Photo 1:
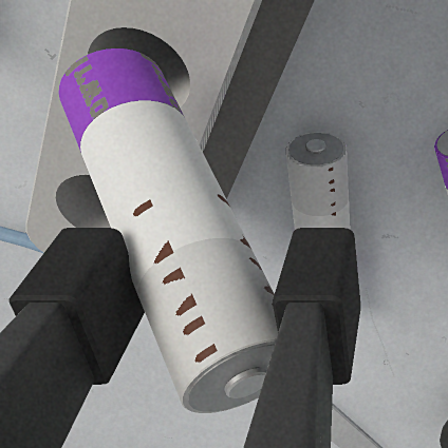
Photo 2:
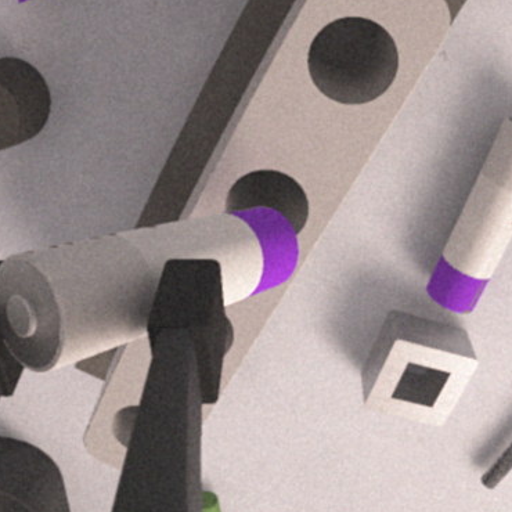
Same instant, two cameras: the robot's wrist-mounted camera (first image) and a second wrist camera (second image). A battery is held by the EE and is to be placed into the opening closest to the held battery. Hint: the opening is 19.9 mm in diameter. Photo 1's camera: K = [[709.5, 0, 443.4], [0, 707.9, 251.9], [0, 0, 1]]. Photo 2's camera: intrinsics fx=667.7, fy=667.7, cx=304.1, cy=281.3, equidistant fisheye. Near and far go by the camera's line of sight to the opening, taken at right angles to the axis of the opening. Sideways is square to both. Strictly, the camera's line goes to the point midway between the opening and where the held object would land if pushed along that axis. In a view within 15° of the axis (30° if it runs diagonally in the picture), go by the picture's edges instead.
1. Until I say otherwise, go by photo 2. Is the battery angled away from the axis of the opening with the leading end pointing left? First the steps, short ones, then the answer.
Leading end at [264, 247]
50 mm back along its center line: [97, 293]
If it were straight, that would be at [247, 388]
The difference has a component of 162.8 px left
At about 6.18 px/mm, that's 162.8 / 6.18 = 26.3 mm
Its back end leans asin(26.3 / 50) = 32° that way, so its leading end points right
Answer: no

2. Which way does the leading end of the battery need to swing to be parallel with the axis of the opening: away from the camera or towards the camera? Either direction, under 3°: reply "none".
towards

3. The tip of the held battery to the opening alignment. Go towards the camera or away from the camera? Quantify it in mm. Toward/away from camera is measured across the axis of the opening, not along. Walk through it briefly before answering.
Photo 2: leading end at [264, 247], opening at [266, 208]
Photo 1: leading end at [112, 88], opening at [139, 74]
Let g be the gap along the axis, d the offset away from photo 2's camera, and s the offset to the right in photo 2
s ≈ 0.5 mm
In photo 2 it looks 8.5 mm out along the axis: 0.4 g + 0.92 d = 8.5
In photo 1 it looks 4.7 mm out along the axis: 0.59 g - 0.68 d + 0.43 s = 4.7
Solving: g = 12.2 mm, d = 4.0 mm
Answer: towards, 4.0 mm
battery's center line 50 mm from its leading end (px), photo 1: [208, 298]
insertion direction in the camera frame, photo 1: [0.00, -0.69, 0.73]
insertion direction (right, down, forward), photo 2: [0.00, -0.49, 0.87]
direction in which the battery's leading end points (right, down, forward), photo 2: [0.50, -0.19, 0.85]
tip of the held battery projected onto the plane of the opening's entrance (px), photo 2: [266, 224]
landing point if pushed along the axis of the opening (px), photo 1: [133, 56]
